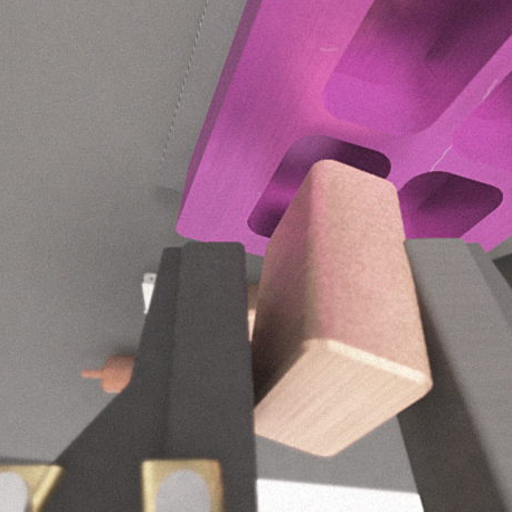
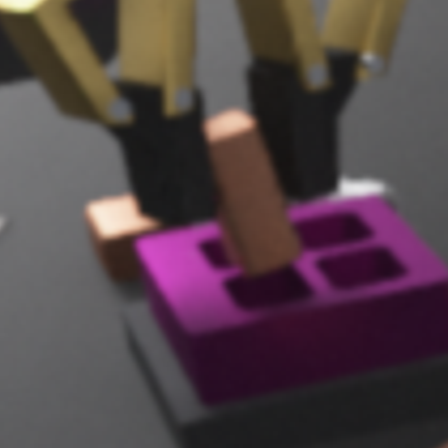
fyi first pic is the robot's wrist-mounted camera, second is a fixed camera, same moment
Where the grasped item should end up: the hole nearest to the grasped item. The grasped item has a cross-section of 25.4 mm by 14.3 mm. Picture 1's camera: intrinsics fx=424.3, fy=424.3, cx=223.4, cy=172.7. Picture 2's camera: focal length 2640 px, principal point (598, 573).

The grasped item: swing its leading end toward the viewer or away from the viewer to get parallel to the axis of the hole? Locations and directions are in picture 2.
away
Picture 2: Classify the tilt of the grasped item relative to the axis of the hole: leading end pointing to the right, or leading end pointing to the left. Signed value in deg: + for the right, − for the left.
+9.5
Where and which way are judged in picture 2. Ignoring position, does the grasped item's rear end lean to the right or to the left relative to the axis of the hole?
left
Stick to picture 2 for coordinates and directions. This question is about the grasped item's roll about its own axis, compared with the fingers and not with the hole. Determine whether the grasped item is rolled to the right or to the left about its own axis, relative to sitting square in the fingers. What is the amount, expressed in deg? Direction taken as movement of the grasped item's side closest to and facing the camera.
18.1° left
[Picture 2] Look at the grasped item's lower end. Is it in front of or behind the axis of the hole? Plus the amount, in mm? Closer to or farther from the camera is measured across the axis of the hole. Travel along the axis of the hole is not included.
1.7 mm behind
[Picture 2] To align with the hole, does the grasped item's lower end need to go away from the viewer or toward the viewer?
toward
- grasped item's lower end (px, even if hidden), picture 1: (325, 220)
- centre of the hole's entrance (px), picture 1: (312, 198)
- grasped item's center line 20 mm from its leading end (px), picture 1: (323, 319)
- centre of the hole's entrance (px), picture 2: (267, 287)
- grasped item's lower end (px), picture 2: (267, 259)
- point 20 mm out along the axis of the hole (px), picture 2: (252, 204)
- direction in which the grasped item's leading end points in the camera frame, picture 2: [0.29, 0.88, 0.36]
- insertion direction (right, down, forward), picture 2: [0.12, 0.90, 0.42]
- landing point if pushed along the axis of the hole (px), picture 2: (271, 284)
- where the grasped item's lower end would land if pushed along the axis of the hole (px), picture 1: (322, 195)
